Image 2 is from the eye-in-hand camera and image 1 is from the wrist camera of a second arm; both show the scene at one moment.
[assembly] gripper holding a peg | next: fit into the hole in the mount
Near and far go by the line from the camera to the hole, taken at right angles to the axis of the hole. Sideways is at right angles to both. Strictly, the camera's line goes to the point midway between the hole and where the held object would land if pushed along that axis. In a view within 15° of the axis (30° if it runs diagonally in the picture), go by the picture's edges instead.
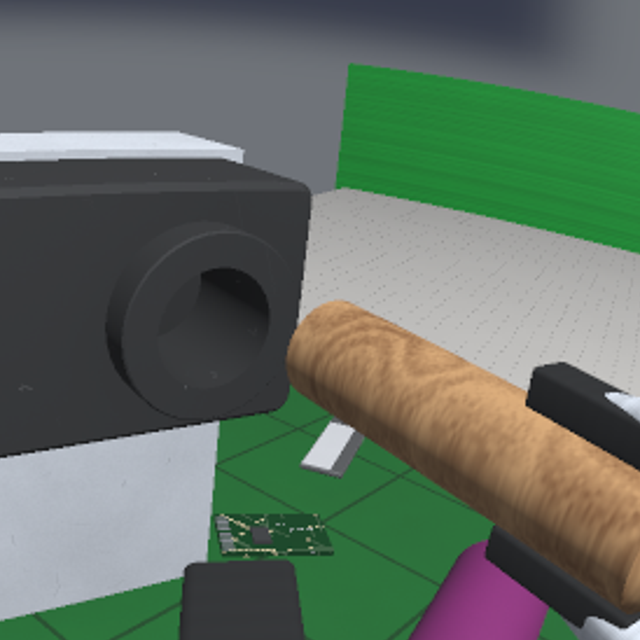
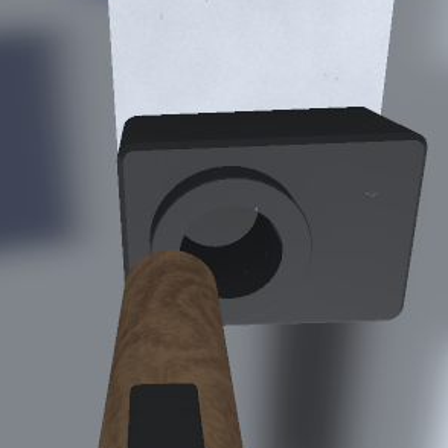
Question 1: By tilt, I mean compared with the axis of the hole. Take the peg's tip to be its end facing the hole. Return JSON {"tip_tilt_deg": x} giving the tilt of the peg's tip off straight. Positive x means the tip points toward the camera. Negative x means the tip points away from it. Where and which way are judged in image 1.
{"tip_tilt_deg": 2.0}

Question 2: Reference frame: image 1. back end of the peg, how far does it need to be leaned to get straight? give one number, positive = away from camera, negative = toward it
-2.0°

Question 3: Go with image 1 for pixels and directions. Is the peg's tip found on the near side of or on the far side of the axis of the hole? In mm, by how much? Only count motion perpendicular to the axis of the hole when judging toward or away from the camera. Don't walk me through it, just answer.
Far side, 12.0 mm

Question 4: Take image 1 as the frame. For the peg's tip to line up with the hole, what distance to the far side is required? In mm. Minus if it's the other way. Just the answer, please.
-12.0

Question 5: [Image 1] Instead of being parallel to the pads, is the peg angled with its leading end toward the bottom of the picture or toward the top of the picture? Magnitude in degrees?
Up, 0.3 deg
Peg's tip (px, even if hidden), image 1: (321, 346)
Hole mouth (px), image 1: (215, 329)
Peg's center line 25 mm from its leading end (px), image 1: (418, 401)
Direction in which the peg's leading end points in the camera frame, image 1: [-0.51, -0.40, 0.76]
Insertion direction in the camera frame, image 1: [-0.48, -0.40, 0.78]
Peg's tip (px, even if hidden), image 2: (170, 286)
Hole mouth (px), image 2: (230, 253)
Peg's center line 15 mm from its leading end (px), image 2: (170, 329)
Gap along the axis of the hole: 13.4 mm
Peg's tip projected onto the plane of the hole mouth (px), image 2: (168, 256)
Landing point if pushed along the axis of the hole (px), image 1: (280, 321)
